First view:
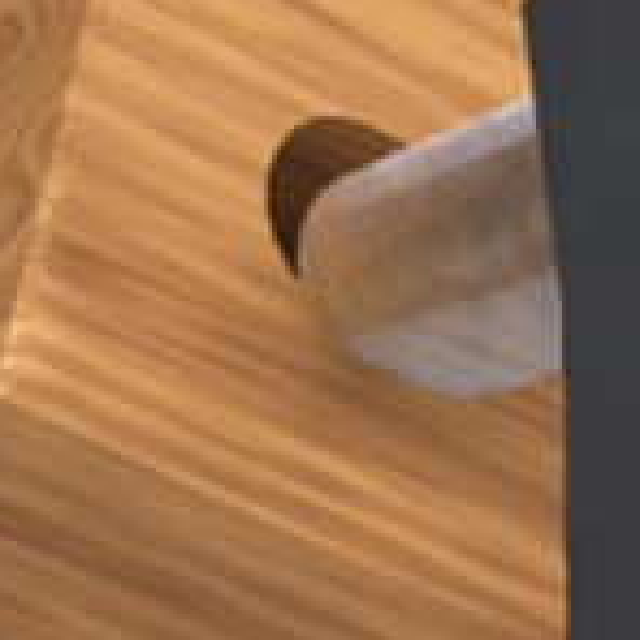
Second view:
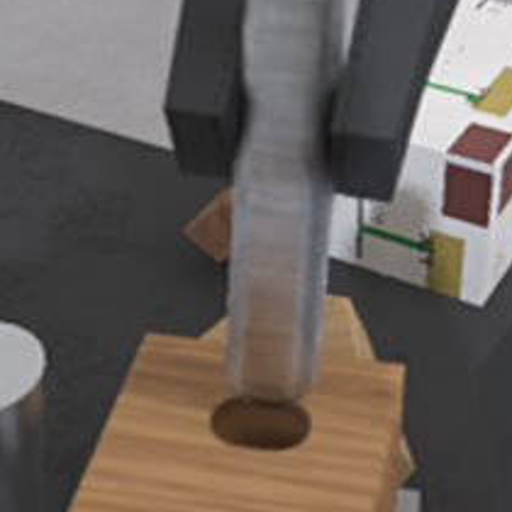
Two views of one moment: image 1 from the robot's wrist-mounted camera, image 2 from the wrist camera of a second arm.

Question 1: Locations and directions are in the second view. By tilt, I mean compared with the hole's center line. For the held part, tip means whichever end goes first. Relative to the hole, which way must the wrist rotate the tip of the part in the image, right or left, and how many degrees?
Right, 4 degrees
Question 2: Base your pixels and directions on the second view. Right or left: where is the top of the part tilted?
right
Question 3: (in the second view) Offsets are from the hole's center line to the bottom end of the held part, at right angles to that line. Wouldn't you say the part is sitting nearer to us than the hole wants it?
No
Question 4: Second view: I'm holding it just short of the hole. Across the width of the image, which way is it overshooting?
To the right.
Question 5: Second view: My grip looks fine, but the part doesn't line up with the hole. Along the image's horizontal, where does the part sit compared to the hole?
To the right of it.
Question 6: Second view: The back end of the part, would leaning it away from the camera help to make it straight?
No
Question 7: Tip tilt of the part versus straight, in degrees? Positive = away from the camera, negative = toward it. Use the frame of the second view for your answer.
-7°
